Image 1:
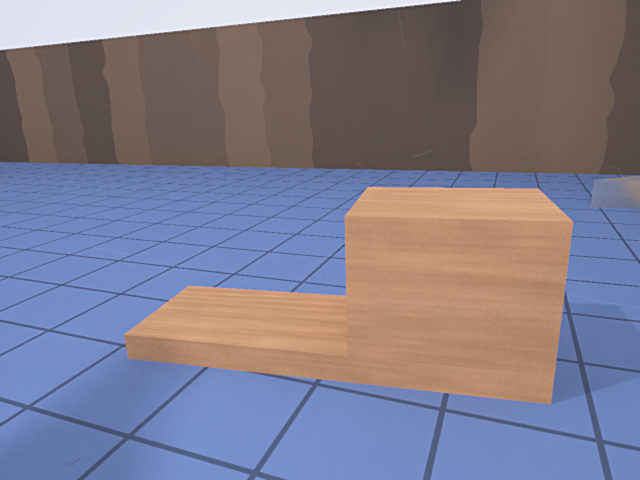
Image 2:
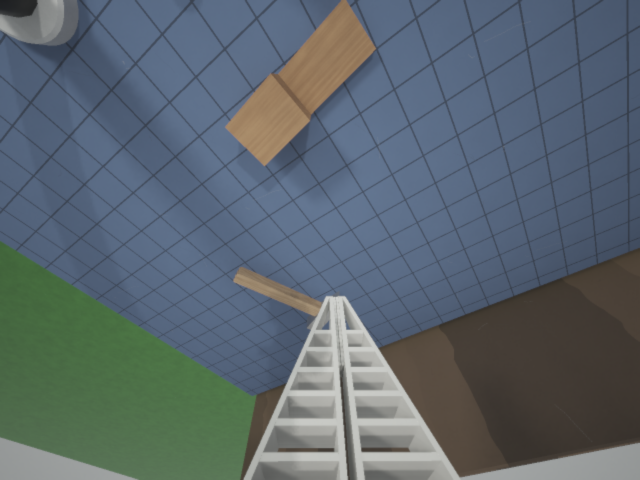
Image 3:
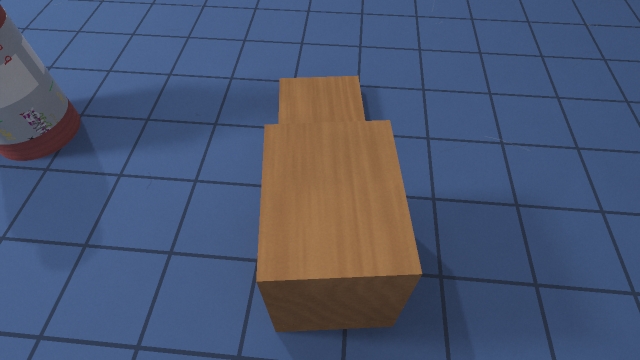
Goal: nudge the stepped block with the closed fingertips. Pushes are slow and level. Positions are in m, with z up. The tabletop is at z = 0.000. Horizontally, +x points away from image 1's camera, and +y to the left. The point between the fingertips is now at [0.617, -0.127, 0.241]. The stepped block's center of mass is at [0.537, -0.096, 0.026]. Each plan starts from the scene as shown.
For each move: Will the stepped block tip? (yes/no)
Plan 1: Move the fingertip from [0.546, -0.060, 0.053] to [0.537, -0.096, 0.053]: no
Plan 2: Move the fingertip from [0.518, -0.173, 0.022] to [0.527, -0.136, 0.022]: no
